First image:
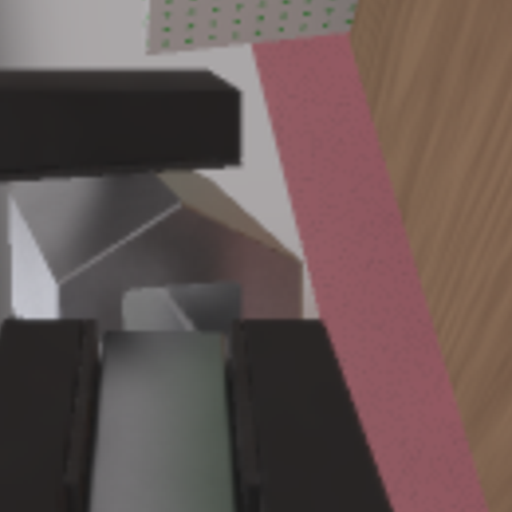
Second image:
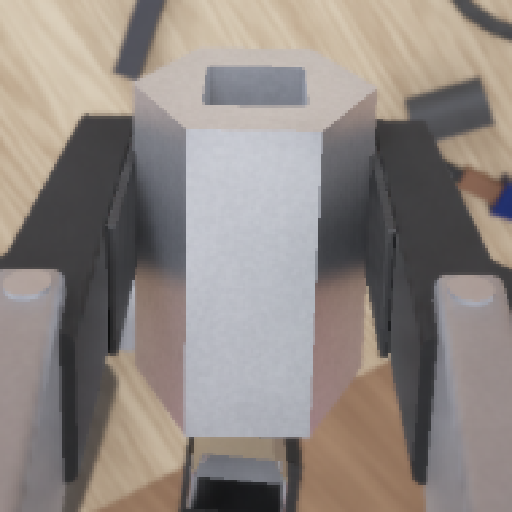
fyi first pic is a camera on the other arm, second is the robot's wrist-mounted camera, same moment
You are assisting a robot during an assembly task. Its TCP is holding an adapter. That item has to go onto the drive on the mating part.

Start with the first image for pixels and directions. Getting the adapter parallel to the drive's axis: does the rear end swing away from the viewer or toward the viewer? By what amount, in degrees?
Toward, 6°
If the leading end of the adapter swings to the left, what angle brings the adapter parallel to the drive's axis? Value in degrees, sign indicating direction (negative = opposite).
13
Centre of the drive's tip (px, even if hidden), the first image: (163, 381)
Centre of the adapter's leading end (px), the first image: (183, 344)
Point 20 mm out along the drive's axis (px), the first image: (164, 301)
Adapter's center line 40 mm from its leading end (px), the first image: (115, 246)
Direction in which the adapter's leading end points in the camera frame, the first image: [0.24, 0.13, -0.96]
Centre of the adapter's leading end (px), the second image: (248, 368)
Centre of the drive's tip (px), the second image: (241, 440)
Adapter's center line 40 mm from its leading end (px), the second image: (255, 99)
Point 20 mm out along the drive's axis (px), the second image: (260, 296)
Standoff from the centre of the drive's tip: 9 mm
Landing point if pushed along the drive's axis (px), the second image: (240, 432)
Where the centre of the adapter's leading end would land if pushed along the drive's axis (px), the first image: (184, 382)
